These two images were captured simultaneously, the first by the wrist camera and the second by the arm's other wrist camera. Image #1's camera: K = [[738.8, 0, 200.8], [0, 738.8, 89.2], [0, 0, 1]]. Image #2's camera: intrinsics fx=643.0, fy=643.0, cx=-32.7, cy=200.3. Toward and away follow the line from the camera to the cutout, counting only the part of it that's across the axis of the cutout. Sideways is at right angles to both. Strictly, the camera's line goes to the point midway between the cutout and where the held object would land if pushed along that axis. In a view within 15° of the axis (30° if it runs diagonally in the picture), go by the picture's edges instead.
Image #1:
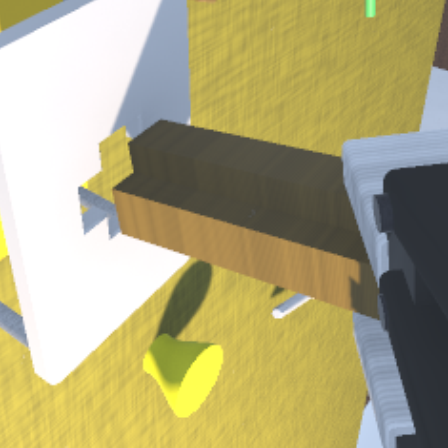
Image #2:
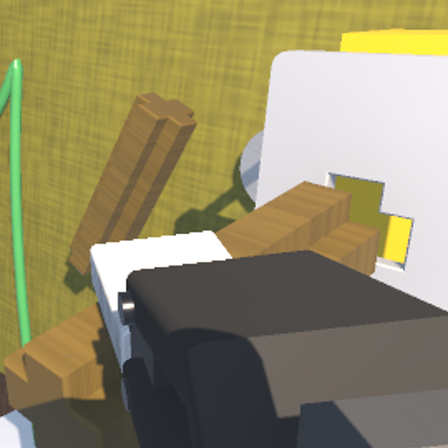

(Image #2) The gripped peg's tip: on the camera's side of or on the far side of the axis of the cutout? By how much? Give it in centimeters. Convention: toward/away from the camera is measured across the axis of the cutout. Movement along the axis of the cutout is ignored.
Far side, 0.23 cm
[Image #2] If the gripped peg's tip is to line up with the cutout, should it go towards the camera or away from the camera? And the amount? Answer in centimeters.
Towards, 0.23 cm
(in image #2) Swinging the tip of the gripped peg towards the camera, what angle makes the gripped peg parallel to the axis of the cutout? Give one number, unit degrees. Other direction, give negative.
-8.9
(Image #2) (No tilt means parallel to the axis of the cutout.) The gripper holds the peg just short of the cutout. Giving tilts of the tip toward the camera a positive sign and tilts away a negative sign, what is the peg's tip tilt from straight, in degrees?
+8.9°
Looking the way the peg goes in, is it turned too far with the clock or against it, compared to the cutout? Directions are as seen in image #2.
With it
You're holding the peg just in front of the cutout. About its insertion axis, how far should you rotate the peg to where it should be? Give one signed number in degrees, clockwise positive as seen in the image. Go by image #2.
-2.5°
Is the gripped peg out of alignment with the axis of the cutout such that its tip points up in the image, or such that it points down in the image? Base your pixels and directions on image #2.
Up
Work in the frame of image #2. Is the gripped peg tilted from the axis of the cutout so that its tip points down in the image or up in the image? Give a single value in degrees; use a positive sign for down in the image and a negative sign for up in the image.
-5.8
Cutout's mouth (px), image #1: (125, 178)
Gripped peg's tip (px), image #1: (151, 180)
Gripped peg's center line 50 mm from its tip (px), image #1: (353, 235)
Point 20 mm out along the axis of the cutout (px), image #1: (193, 213)
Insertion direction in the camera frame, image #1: [-0.79, -0.32, 0.52]
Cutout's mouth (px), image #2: (346, 230)
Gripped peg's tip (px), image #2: (324, 232)
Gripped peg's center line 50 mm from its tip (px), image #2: (199, 316)
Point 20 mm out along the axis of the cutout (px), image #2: (308, 248)
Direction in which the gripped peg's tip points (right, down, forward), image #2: [0.81, -0.34, 0.48]
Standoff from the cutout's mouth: 0.54 cm
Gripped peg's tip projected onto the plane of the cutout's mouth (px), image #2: (334, 228)
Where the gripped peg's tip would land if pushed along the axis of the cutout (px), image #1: (133, 171)
